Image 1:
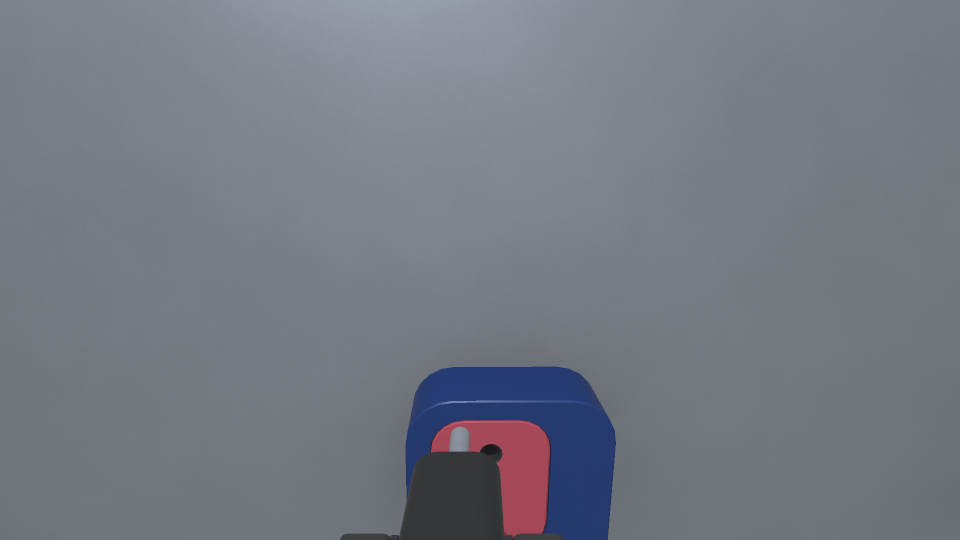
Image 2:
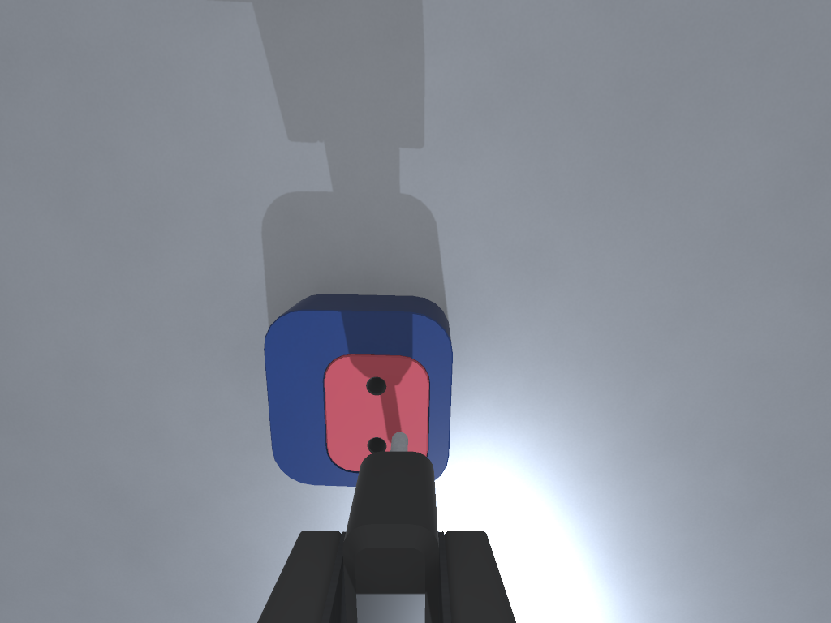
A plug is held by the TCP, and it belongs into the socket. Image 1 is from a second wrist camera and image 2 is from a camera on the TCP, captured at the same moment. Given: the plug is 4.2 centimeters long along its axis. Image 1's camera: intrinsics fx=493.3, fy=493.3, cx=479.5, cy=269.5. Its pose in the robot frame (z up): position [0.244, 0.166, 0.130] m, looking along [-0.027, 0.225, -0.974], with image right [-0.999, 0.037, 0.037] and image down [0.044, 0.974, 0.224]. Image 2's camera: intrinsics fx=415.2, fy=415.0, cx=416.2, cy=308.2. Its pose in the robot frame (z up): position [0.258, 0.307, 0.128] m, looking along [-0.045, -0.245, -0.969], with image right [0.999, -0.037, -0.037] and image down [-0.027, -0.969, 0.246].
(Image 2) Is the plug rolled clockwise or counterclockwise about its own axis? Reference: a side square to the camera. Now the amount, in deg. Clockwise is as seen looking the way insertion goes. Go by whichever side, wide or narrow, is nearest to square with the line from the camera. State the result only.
Counterclockwise, 4°
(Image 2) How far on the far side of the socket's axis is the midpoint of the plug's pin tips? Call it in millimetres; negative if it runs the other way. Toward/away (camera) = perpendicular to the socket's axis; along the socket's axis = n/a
9.6
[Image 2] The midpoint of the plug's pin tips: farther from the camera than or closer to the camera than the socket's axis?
Farther
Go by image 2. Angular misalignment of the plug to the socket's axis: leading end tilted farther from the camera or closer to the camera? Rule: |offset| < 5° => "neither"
neither
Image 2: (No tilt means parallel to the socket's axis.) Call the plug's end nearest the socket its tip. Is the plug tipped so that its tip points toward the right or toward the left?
Its tip points toward the left.
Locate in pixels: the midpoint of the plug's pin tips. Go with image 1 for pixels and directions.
x=460, y=470
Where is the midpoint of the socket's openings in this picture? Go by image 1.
x=490, y=487
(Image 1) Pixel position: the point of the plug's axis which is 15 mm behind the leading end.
x=457, y=517
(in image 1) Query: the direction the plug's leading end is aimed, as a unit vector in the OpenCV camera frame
[0.00, -0.24, 0.97]
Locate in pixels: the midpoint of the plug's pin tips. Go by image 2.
x=400, y=469
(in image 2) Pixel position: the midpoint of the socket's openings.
x=376, y=416
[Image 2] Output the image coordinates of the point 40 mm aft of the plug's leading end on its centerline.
x=391, y=605
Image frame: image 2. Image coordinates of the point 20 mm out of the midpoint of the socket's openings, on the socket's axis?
x=365, y=457
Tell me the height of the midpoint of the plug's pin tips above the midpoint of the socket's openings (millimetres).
8.7 mm
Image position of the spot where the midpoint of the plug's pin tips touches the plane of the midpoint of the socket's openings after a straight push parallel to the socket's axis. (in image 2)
x=402, y=451
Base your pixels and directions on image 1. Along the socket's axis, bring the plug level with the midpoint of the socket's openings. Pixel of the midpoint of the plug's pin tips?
x=460, y=449
